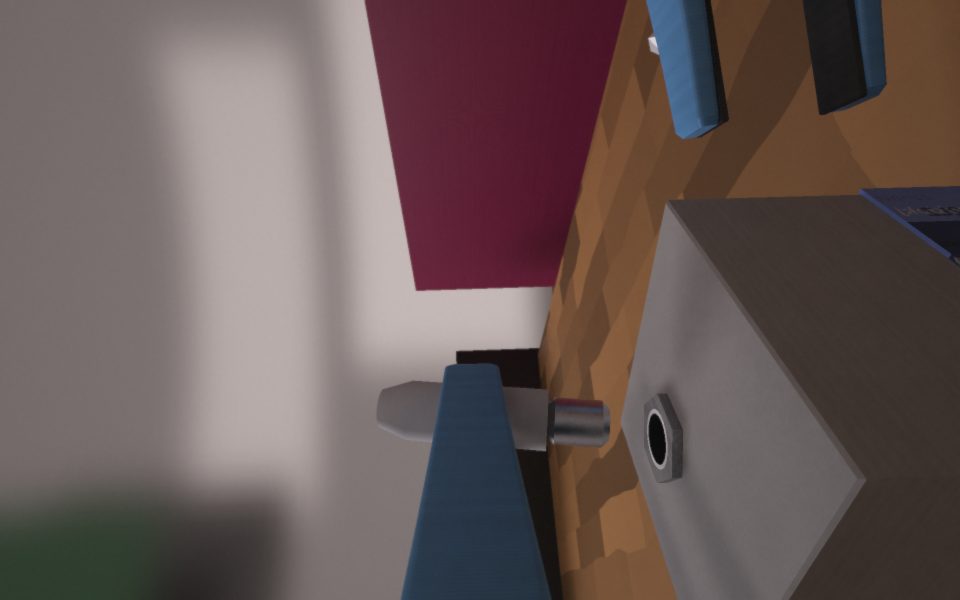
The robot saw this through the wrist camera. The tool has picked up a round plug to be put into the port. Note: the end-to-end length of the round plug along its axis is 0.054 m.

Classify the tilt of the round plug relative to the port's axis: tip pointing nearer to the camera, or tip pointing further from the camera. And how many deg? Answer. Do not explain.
Nearer, 7°
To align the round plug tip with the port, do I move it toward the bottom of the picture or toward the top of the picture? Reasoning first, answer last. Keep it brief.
Tip at (608, 424), port at (657, 438)
Gap along the axis ≈ 10.9 mm
Pushed straight in, it lands at (655, 422)
Its miss has a component of 16.3 px toward the top of the picture
Scale that way ≈ 4.48 px/mm
Offset = 16.3 / 4.48 = 3.6 mm
So: Down
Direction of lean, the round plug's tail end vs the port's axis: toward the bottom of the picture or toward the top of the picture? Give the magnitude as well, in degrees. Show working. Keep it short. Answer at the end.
Tip at (608, 424)
50 mm back along its center line: (397, 409)
If it were straight, that would be at (390, 433)
The difference has a component of 24.8 px toward the top of the picture
At about 4.35 px/mm, that's 24.8 / 4.35 = 5.7 mm
Its tail end leans asin(5.7 / 50) = 7° that way, so its tip points toward the bottom of the picture
So: Up, 7°
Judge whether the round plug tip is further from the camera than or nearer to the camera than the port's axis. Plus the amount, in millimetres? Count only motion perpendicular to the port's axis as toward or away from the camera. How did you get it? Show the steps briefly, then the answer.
Tip at (608, 424), port at (657, 438)
Gap along the axis ≈ 10.9 mm
Pushed straight in, it lands at (655, 422)
Its miss has a component of 0.1 px further from the camera
Scale that way ≈ 1.43 px/mm
Offset = 0.1 / 1.43 = 0.1 mm
So: Further, 0.1 mm
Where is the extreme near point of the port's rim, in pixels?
(665, 438)
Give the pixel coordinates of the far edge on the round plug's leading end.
(606, 425)
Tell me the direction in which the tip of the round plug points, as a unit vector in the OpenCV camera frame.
[0.99, 0.05, -0.12]
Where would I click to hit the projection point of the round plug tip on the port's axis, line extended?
(609, 440)
